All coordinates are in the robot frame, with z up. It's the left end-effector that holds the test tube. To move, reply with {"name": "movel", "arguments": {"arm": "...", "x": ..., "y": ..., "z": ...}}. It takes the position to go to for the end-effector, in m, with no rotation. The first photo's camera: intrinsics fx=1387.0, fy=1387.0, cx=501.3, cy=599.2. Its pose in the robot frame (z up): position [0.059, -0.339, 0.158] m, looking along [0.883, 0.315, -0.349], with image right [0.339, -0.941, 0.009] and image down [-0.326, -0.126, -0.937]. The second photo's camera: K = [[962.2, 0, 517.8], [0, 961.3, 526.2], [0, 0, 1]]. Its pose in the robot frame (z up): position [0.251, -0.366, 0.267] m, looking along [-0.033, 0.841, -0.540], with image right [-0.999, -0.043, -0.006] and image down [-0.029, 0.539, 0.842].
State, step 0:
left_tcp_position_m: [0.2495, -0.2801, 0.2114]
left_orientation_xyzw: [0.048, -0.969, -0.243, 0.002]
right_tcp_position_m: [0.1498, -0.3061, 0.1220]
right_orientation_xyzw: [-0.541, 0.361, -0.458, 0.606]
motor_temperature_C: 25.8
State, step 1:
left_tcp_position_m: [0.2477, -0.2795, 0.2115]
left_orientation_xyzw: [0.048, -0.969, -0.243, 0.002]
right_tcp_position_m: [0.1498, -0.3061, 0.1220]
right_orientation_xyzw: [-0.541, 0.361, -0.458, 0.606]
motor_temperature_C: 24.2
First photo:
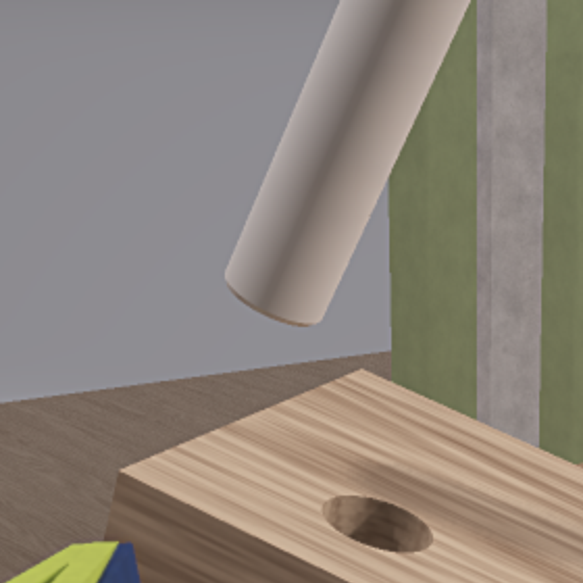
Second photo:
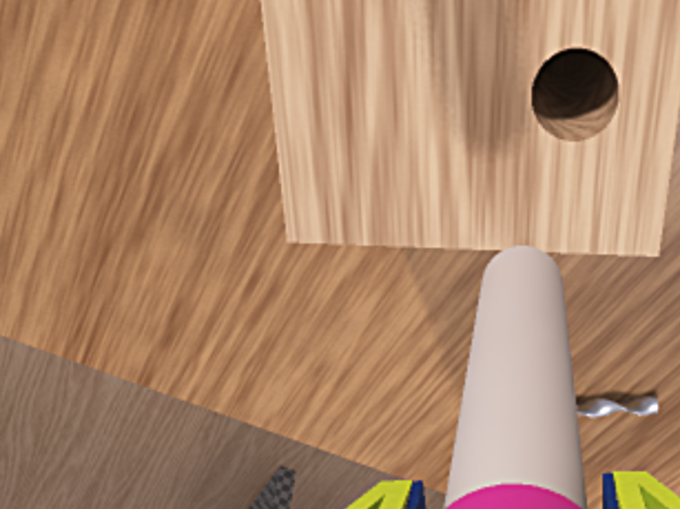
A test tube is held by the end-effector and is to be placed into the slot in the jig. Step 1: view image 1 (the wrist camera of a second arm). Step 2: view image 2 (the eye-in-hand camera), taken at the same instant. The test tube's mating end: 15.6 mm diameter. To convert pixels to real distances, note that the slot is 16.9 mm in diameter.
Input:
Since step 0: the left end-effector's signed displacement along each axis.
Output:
[-0.0018, 0.0006, 0.0001]
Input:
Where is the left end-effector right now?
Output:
[0.2477, -0.2795, 0.2115]
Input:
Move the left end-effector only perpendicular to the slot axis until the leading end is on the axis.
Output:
{"name": "movel", "arguments": {"arm": "left", "x": 0.2387, "y": -0.3073, "z": 0.2020}}
